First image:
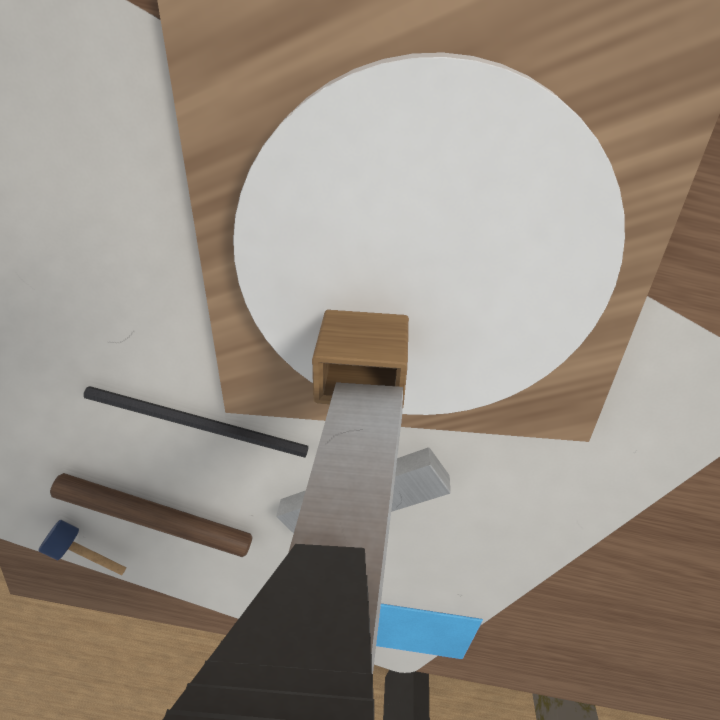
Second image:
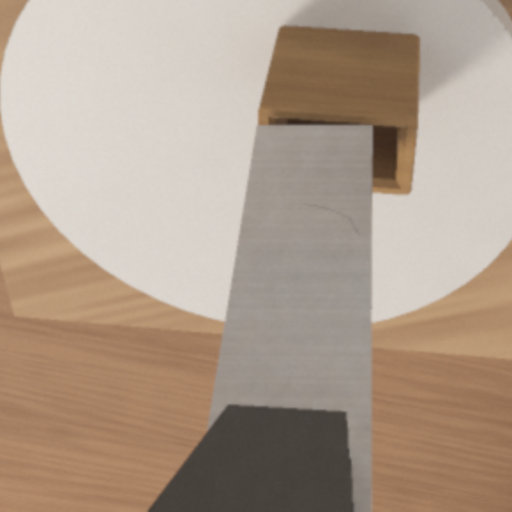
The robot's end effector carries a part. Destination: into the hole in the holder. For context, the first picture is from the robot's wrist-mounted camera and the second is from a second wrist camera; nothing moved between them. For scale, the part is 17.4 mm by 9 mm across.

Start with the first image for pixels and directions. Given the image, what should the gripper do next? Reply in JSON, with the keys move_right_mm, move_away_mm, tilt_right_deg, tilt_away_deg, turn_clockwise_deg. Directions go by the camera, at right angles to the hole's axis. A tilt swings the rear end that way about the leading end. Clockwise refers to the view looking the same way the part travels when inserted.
{"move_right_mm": -3.3, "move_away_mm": -2.4, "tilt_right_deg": 3, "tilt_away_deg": 0, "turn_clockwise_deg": 3}
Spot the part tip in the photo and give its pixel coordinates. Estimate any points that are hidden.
[369, 397]
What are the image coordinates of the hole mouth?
[358, 384]
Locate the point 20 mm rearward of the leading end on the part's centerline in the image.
[359, 451]
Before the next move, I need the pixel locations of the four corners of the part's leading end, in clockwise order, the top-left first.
[338, 382], [401, 387], [400, 411], [339, 406]
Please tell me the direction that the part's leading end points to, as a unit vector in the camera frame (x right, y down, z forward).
[0.14, -0.58, 0.80]
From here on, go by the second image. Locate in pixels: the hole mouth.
[336, 153]
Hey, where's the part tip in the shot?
[315, 146]
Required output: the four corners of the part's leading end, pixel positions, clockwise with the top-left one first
[259, 126], [369, 125], [369, 166], [263, 166]
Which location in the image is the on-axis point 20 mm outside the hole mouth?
[324, 247]
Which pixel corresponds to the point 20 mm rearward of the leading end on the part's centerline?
[308, 242]
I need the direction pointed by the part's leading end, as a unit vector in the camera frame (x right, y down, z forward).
[0.03, -0.60, 0.80]
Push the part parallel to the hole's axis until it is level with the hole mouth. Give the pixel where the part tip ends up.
[316, 139]
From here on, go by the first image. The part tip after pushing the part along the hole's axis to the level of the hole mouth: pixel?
[370, 392]
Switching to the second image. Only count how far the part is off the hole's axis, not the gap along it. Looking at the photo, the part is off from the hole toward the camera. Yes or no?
Yes
